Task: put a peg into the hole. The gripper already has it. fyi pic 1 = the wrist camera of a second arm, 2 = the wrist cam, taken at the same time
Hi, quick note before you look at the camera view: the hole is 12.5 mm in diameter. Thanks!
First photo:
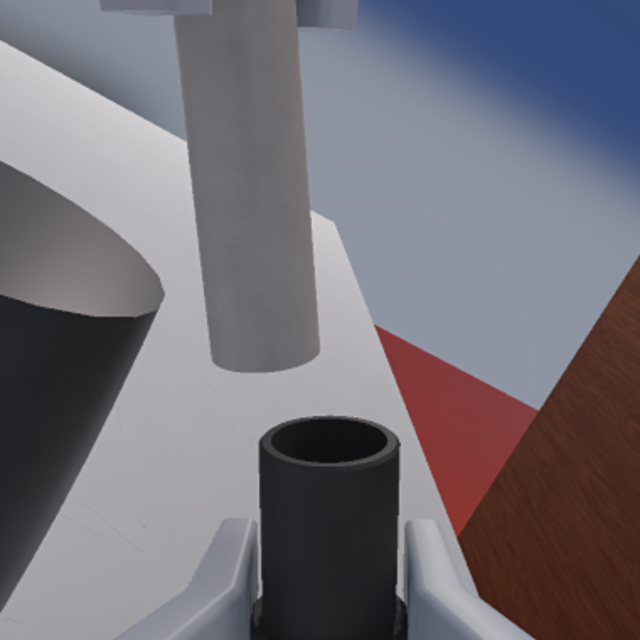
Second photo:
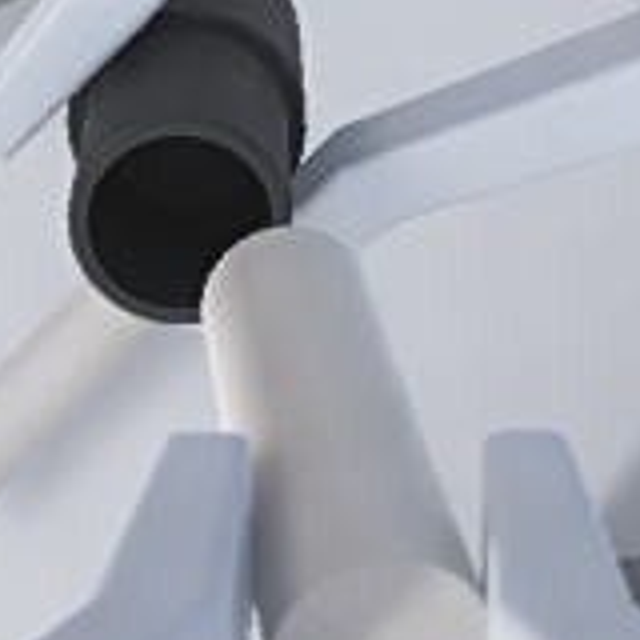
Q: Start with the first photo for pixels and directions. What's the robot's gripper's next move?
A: Swing the peg's back end 4 degrees right and 3 degrees away from the camera, pivoting on its tip. Move the peg 6 mm right and 3 mm away from the camera. Then guide it straight in.
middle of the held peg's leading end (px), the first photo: (266, 352)
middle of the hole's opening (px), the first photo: (329, 439)
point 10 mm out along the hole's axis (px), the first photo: (329, 350)
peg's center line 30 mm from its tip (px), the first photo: (236, 37)
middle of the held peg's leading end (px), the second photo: (288, 306)
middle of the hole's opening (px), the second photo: (180, 223)
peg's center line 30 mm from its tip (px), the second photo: (347, 526)
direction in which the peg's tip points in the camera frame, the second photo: [-0.17, -0.31, 0.94]
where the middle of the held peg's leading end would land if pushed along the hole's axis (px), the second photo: (285, 245)
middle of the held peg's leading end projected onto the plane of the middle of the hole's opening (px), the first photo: (268, 452)
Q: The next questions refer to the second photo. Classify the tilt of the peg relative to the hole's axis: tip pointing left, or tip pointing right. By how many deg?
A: left, 5 degrees
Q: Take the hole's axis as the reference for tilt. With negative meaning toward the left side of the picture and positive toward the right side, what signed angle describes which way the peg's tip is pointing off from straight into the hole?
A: -5°
